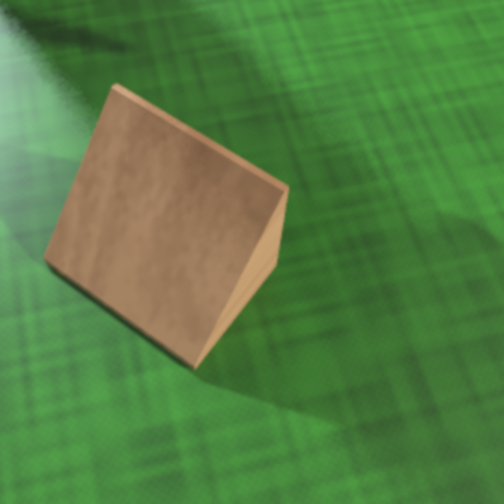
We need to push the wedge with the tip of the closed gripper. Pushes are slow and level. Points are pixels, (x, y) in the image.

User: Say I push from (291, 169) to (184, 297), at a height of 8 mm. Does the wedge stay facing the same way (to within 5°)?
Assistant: No.
